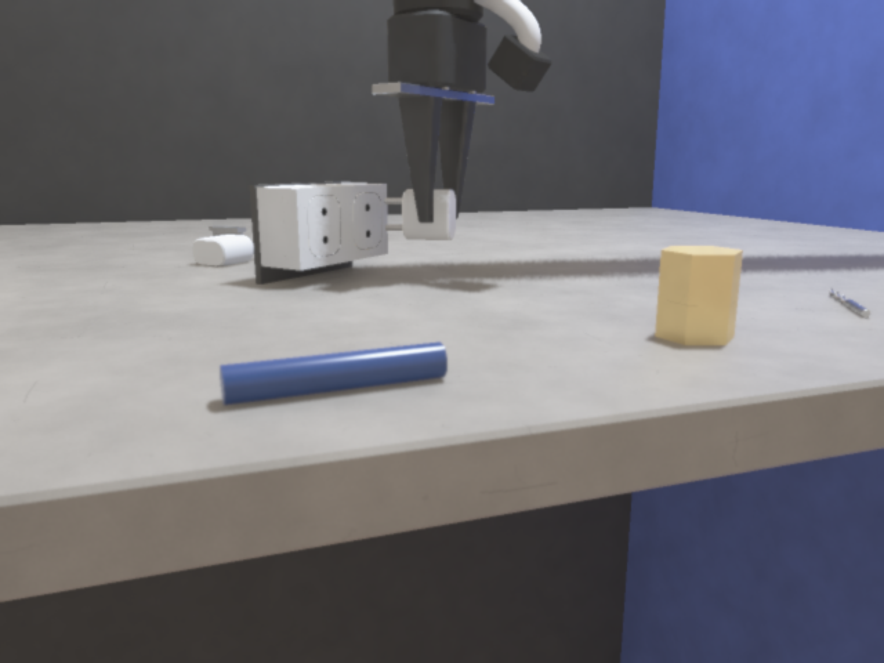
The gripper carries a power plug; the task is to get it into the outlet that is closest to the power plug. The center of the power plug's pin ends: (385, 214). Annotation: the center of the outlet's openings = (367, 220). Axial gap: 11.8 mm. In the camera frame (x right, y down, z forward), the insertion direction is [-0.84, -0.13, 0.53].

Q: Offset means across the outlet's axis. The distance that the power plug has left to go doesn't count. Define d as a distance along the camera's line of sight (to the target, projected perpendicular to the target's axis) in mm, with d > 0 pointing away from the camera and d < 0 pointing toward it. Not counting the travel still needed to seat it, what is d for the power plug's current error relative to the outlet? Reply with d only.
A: 5
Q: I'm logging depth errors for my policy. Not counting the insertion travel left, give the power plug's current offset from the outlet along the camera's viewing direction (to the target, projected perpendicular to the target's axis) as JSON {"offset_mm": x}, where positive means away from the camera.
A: {"offset_mm": 5}
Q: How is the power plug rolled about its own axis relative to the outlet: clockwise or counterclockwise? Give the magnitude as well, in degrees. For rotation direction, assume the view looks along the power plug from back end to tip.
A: 0°
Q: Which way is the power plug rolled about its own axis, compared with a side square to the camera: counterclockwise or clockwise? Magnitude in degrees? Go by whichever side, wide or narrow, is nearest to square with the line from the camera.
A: counterclockwise, 5°
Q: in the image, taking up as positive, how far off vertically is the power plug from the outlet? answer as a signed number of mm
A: +5 mm
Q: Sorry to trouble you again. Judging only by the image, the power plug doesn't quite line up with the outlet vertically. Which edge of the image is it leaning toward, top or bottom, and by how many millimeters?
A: Top, 5 mm
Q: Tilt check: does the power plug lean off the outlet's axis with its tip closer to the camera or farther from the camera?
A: closer
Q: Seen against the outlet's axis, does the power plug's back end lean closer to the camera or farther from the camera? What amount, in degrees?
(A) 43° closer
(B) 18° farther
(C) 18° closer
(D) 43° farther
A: B
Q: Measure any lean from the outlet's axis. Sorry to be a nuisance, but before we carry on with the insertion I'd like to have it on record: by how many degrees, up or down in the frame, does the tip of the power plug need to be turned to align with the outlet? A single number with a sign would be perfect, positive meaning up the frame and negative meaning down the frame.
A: +2°
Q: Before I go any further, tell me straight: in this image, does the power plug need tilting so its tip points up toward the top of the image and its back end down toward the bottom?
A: Yes
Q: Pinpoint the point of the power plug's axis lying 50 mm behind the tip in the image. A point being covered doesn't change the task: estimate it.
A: (452, 215)
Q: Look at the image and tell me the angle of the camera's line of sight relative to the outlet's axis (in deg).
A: 51°
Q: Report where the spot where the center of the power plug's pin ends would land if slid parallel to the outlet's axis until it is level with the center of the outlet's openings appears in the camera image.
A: (372, 213)
